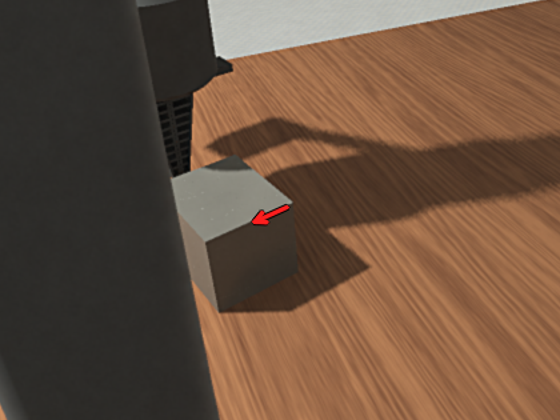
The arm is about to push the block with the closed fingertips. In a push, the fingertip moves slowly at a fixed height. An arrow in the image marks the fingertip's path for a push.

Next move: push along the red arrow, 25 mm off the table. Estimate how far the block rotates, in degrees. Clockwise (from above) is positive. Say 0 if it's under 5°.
0
